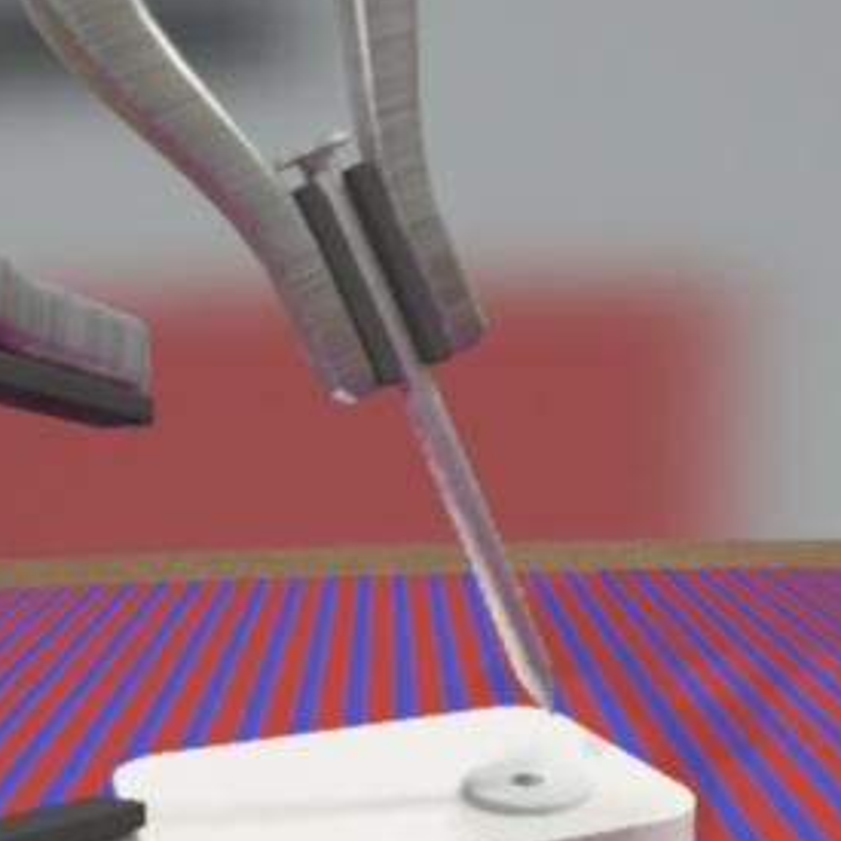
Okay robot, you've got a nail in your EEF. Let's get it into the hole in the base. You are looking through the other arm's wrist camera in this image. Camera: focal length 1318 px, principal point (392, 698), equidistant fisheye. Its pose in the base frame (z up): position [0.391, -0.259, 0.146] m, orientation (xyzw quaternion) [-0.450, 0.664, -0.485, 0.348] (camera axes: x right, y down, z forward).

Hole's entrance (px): (526, 779)
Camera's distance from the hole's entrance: 16.9 cm
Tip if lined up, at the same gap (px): (526, 716)
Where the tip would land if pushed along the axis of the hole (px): (551, 779)
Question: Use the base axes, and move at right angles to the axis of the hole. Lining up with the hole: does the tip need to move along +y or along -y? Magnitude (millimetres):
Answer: 3.0 mm +y
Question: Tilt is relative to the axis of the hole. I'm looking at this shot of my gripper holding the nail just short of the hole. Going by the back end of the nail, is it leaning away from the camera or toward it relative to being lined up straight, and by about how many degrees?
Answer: Toward the camera, 5°
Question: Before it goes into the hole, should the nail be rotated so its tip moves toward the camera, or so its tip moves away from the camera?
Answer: It should be rotated so its tip moves toward the camera.
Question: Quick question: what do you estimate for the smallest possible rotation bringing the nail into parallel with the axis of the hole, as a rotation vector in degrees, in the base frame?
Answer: [21, -5, 0]
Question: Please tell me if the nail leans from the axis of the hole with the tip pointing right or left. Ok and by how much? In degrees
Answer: 21 deg right
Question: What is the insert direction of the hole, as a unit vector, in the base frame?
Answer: [0.00, 0.00, -1.00]
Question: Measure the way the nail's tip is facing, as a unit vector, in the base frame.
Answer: [-0.09, -0.36, -0.93]
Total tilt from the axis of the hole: 22 deg
